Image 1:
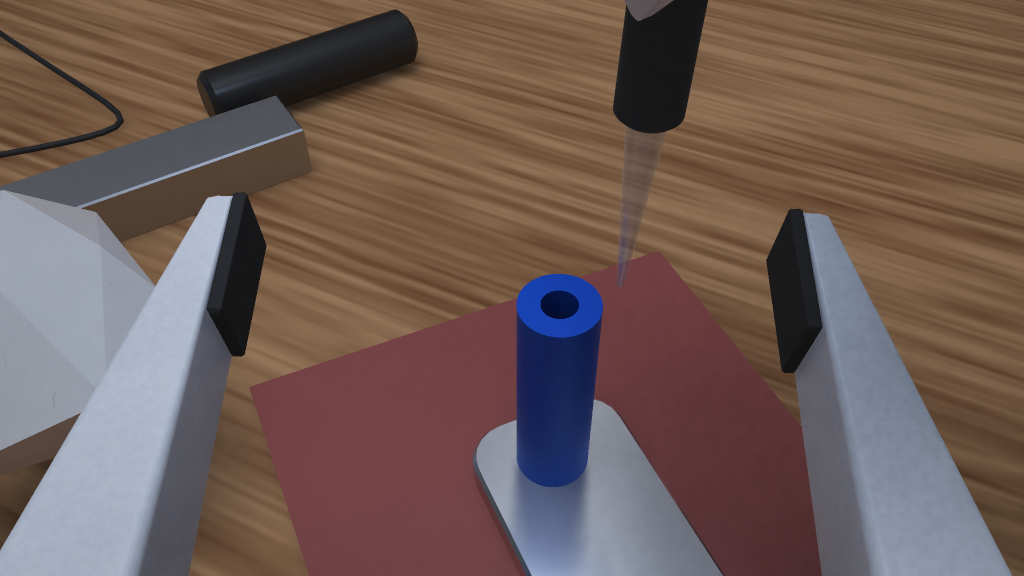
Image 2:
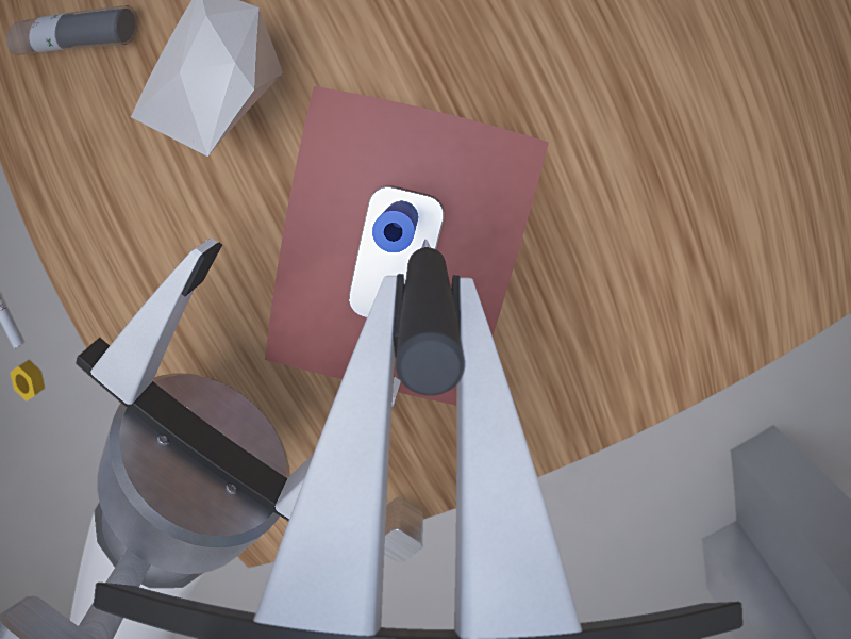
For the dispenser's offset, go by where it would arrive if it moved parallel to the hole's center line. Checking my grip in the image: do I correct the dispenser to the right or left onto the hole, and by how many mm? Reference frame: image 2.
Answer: Left, 12.4 mm

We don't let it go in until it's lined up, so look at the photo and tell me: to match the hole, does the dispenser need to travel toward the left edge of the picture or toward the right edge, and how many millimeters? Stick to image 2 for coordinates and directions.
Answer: Toward the left edge, 12.4 mm

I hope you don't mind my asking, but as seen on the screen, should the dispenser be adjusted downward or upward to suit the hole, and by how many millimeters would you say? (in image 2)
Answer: Upward, 3.3 mm

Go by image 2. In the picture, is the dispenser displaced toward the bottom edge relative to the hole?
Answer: Yes

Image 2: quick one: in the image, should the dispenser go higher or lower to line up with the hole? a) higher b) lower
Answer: a

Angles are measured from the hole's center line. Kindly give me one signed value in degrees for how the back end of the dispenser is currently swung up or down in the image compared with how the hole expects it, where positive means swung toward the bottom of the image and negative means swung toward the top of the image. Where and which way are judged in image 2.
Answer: +1.5°

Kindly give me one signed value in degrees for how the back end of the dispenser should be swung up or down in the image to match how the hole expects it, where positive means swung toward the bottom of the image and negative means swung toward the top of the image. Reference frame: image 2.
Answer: -1.5°
